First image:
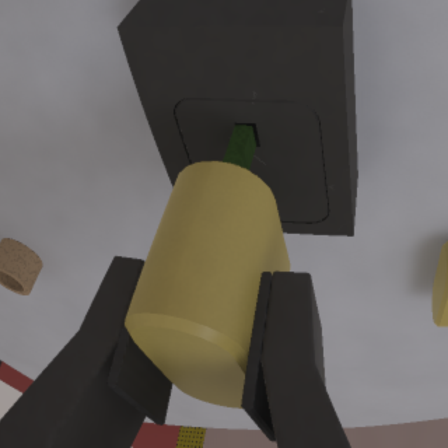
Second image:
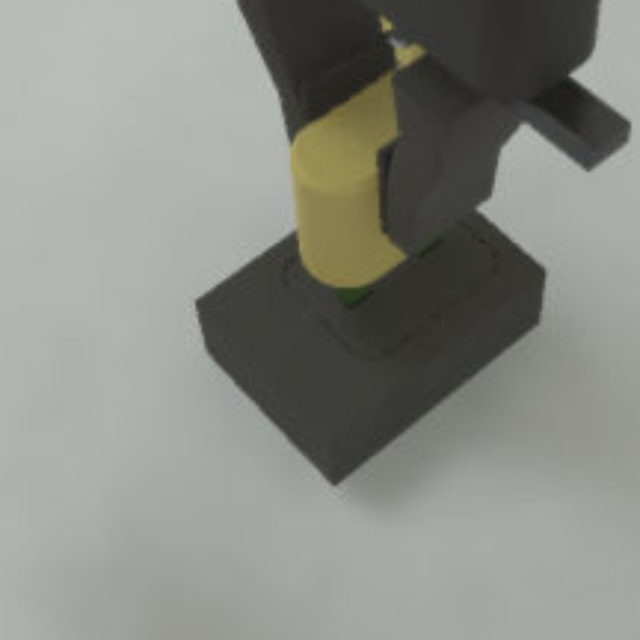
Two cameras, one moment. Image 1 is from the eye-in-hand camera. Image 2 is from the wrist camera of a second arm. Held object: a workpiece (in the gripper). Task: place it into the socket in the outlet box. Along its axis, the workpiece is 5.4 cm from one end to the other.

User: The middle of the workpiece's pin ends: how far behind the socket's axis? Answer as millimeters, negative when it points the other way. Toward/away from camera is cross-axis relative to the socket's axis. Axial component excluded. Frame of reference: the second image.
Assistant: -0.4
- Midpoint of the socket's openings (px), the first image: [255, 167]
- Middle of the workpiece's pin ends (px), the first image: [253, 167]
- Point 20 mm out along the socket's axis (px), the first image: [237, 233]
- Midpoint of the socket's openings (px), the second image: [390, 267]
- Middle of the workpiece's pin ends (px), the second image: [389, 268]
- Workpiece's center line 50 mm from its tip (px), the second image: [385, 131]
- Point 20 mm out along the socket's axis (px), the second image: [389, 217]
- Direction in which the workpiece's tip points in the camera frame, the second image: [-0.04, 0.58, 0.81]
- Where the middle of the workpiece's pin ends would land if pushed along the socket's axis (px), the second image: [389, 269]
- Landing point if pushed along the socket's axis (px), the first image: [254, 166]
